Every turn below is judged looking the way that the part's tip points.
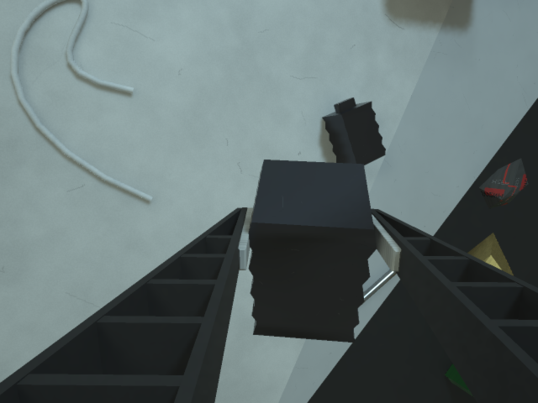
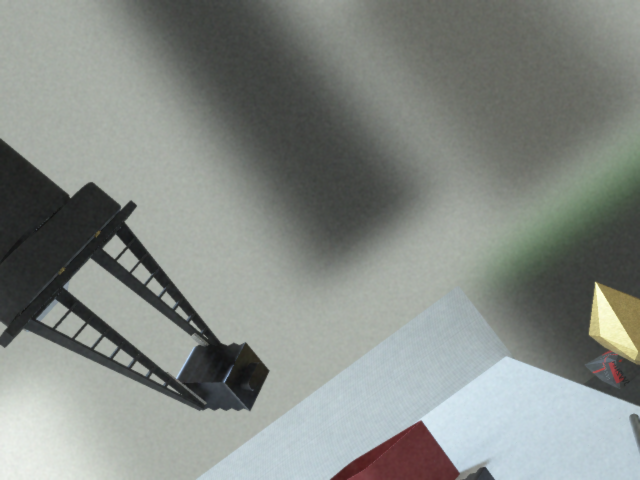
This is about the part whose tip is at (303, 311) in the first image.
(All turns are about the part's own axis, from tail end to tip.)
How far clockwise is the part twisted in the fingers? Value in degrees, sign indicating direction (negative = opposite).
4.8
